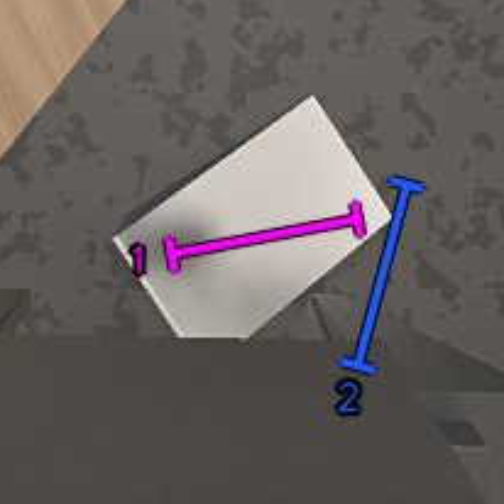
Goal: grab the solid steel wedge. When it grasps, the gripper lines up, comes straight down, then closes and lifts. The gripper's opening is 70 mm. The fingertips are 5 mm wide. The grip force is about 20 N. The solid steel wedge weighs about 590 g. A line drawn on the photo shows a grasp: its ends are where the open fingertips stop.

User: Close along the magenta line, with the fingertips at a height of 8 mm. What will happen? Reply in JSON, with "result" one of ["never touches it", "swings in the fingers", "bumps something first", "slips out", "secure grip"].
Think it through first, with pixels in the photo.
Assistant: Open fingertips: [171, 254] and [357, 219]
Way in: a finger hits the solid steel wedge at [151, 284].
Answer: {"result": "bumps something first"}
